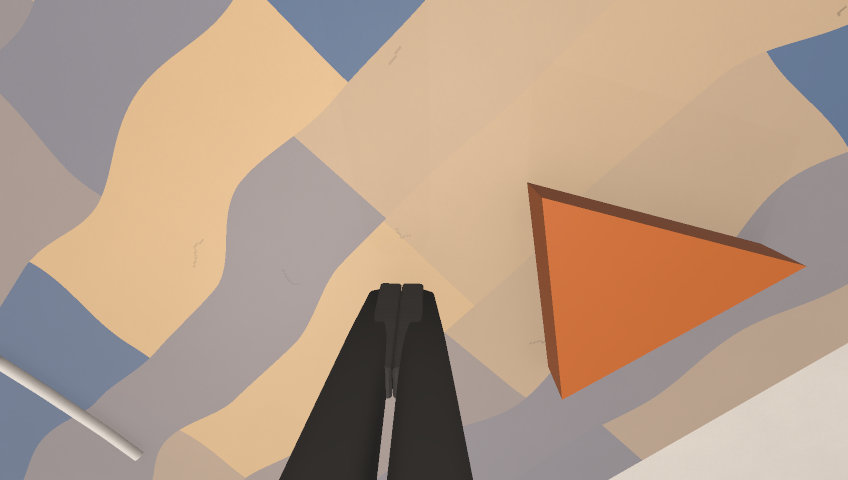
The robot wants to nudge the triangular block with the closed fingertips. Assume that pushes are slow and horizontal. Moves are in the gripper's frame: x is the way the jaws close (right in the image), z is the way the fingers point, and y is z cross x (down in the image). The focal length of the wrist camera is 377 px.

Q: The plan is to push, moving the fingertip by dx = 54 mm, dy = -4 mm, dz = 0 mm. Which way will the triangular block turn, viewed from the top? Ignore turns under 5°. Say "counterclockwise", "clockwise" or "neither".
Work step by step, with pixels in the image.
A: The push goes from [402, 295] to [612, 284].
In the image, it goes mostly right.
The center of mass is at [621, 283].
The push's line passes through the center of mass.
Pushing right, through the center of mass, slides it with almost no turn.
Answer: neither
